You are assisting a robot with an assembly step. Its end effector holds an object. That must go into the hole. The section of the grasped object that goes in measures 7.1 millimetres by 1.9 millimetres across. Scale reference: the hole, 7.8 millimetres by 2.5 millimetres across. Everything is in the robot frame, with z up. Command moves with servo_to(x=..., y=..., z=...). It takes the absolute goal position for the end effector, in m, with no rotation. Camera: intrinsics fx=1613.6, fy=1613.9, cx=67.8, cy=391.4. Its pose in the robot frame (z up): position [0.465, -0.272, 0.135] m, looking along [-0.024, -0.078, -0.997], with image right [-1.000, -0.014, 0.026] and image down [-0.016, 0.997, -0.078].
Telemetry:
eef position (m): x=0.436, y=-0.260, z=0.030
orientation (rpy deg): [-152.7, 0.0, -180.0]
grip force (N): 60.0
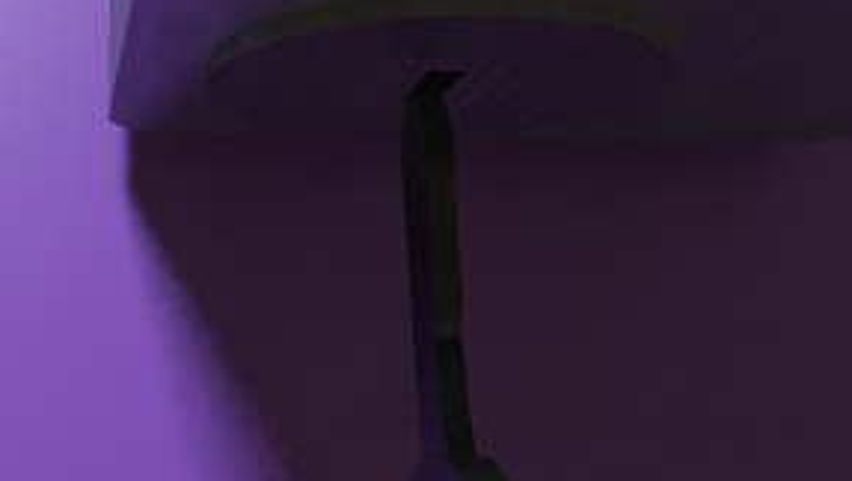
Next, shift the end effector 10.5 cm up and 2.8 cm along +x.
servo_to(x=0.464, y=-0.260, z=0.135)

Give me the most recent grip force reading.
60.0 N

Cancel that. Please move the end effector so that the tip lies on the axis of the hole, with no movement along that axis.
servo_to(x=0.434, y=-0.260, z=0.027)
